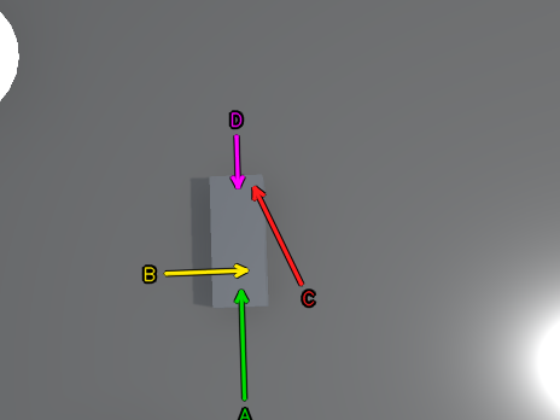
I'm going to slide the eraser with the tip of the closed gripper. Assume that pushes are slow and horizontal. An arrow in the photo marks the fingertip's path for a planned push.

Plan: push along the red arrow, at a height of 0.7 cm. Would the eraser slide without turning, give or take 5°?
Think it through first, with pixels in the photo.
The push goes from (301, 284) to (254, 188).
In the photo, it goes mostly up.
The center of mass is at (239, 242).
The push's line passes right of the center of mass.
Pushing up, right of the center of mass, turns it counterclockwise.
Answer: No.
